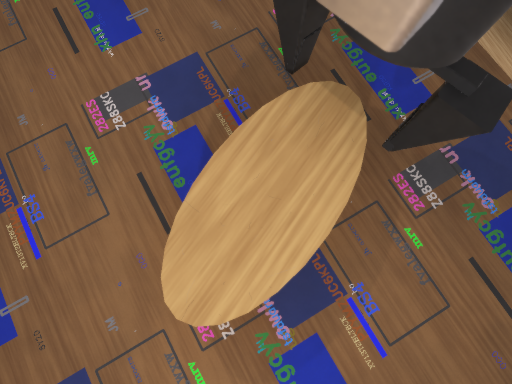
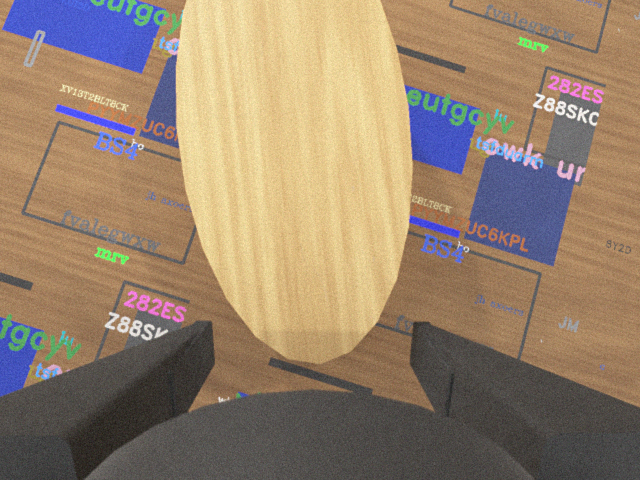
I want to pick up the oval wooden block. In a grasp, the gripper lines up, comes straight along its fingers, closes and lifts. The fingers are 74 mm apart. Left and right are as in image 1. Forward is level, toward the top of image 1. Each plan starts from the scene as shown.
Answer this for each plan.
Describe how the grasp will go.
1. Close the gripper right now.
It slips out as the fingers close.
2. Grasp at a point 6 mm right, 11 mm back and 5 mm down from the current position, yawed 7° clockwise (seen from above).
It slips out as the fingers close.
